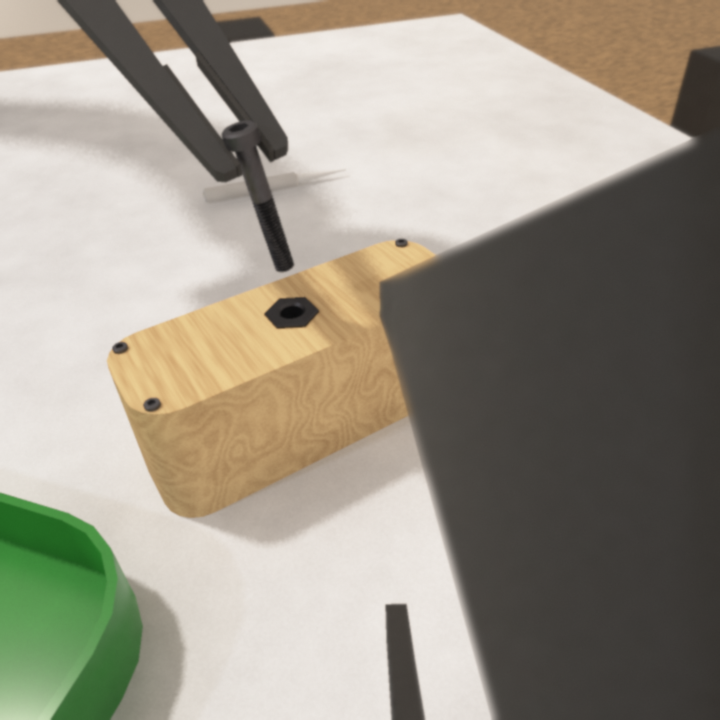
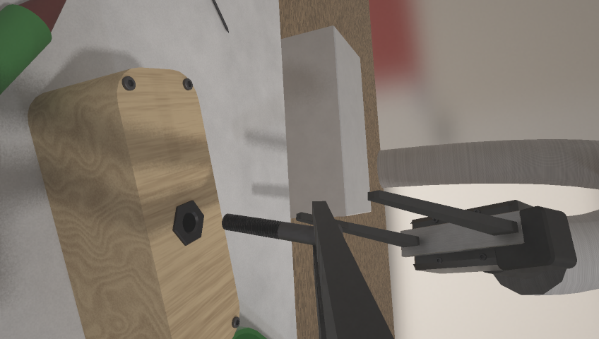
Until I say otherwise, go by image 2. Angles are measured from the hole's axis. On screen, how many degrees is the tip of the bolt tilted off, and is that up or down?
9°, up

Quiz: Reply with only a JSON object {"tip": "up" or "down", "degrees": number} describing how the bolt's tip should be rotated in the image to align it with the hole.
{"tip": "down", "degrees": 9}

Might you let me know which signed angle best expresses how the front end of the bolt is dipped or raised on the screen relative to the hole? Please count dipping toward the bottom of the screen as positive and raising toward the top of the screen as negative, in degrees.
-9°
